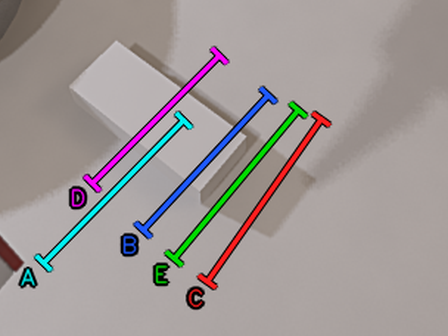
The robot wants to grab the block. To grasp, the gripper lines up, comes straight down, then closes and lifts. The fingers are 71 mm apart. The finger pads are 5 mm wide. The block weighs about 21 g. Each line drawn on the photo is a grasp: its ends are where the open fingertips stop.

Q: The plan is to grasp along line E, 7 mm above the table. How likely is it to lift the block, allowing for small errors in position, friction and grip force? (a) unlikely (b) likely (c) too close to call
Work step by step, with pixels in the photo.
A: Open fingertips: (174, 258) and (298, 110)
Way in: clear.
Between the pads: nothing. They close 4 mm to the side of it.
Answer: a
